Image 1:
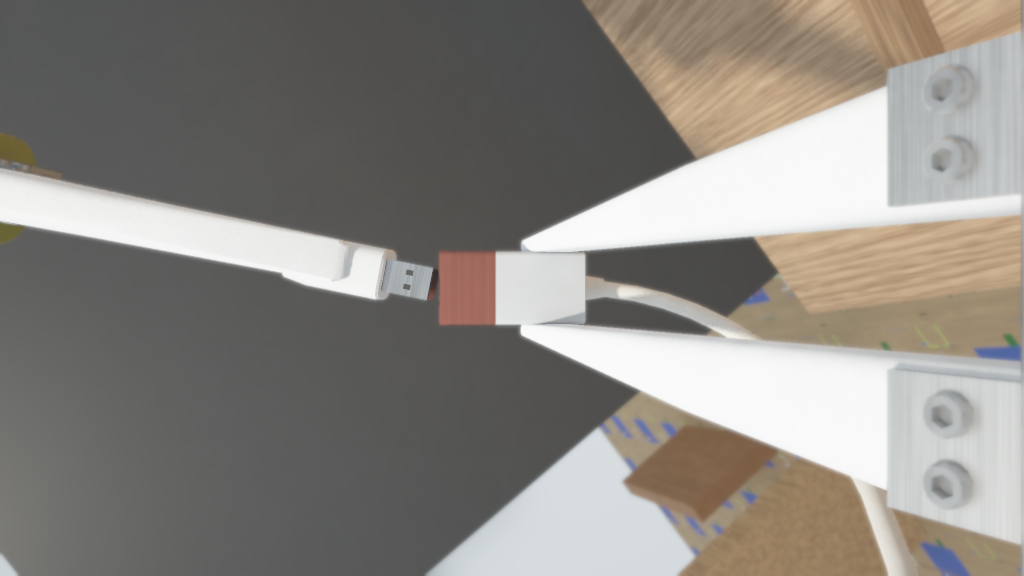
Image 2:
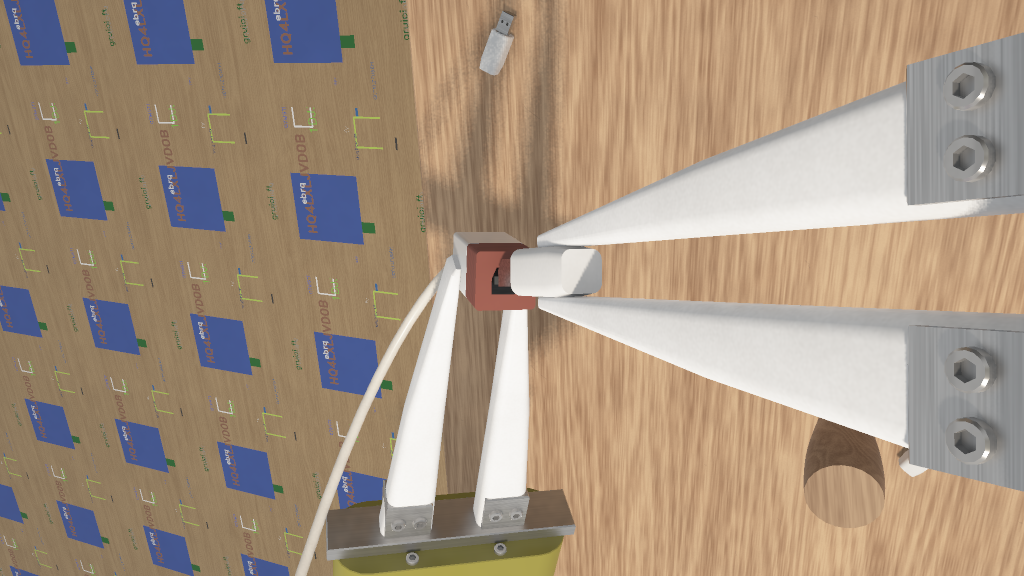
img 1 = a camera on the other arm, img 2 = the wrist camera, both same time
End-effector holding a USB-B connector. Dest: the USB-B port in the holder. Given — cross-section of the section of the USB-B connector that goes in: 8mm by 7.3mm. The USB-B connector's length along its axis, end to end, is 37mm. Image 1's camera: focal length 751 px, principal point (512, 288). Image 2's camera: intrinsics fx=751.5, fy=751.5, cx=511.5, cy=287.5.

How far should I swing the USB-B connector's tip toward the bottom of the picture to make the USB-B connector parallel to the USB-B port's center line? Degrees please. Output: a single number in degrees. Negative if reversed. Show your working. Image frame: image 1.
Tip at (433, 284)
20 mm back along its center line: (356, 268)
If it were straight, that would be at (351, 284)
The difference has a component of 15.7 px toward the top of the picture
At about 4.04 px/mm, that's 15.7 / 4.04 = 3.9 mm
Its tail end leans asin(3.9 / 20) = 11° that way, so its tip points toward the bottom of the picture
So: -11

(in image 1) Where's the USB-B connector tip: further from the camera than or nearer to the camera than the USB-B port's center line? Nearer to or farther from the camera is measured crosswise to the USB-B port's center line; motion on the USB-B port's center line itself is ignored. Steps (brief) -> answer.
Image 1: tip at (433, 284), USB-B port at (439, 287)
Image 2: tip at (511, 272), USB-B port at (506, 280)
Let g be the gap along the axis, d the offset away from image 1's camera, and s the offset downward in image 1
s ≈ -0.9 mm
In image 1 it looks 1.4 mm out along the axis: 1.0 g + 0.01 d = 1.4
In image 2 it looks -2.6 mm across the axis (down is positive): -0.76 d + 0.65 s = -2.6
Solving: g = 1.4 mm, d = 2.7 mm
So: further

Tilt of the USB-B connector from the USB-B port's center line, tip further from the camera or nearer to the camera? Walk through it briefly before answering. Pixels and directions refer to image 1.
If it were straight, the USB-B connector would be seen about 90° from end-on
It's seen about 102° from end-on
Its tail end leans 102 - 90 = 12° further from the camera, so its tip points nearer to the camera
So: nearer
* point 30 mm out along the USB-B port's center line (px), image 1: (314, 287)
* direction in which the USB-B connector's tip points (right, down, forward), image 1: [0.98, 0.19, -0.11]
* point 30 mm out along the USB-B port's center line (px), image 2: (537, 308)
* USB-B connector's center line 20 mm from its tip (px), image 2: (546, 271)
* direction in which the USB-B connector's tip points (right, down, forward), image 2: [-0.44, -0.01, 0.90]
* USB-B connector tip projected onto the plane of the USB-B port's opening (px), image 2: (509, 271)
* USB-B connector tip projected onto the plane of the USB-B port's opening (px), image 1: (439, 284)

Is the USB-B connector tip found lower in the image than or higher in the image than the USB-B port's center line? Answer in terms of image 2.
higher
